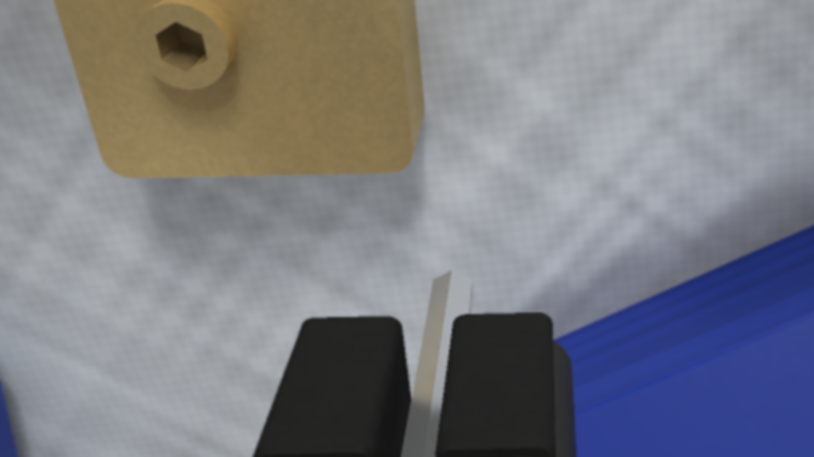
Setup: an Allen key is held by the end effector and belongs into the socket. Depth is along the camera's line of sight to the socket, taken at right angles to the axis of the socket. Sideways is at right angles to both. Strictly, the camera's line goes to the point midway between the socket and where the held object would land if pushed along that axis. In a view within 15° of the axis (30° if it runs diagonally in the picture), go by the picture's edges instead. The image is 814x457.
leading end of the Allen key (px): (453, 286)
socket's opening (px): (181, 47)
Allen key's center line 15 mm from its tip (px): (441, 370)
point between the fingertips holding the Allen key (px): (435, 393)
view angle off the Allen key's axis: 36 degrees
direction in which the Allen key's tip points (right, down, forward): [-0.03, -0.49, 0.87]
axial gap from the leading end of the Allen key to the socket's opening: 9.6 mm
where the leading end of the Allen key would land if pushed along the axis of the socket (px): (459, 243)
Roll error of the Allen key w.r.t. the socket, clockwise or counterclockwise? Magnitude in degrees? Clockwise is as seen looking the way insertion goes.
0 degrees
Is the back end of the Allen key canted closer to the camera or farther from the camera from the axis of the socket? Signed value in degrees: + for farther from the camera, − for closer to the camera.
0
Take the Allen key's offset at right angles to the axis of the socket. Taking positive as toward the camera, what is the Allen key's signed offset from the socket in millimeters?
-9.4 mm
